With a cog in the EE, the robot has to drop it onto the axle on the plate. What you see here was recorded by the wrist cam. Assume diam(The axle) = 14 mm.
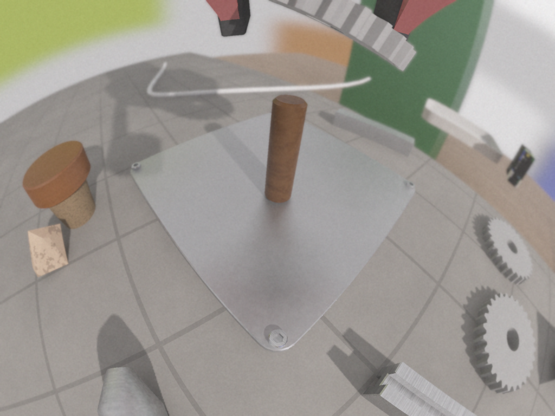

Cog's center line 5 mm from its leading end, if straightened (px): (327, 10)
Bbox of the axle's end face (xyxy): [276, 94, 304, 104]
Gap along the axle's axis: 31.6 mm
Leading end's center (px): (325, 23)
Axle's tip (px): (290, 99)

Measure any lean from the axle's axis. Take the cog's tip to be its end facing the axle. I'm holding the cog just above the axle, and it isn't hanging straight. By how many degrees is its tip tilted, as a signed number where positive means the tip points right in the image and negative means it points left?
-18°

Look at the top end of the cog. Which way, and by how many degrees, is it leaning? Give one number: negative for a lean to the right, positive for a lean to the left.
-18°
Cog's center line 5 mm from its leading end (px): (331, 11)

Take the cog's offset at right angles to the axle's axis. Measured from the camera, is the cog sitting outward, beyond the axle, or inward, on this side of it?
Inward

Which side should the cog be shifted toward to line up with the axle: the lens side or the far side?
the far side

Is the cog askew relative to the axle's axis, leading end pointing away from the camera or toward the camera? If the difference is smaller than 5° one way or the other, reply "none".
none
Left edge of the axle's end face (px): (276, 97)
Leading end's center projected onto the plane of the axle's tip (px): (310, 106)
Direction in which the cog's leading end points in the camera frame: [-0.39, 0.60, 0.70]
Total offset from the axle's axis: 9.1 mm
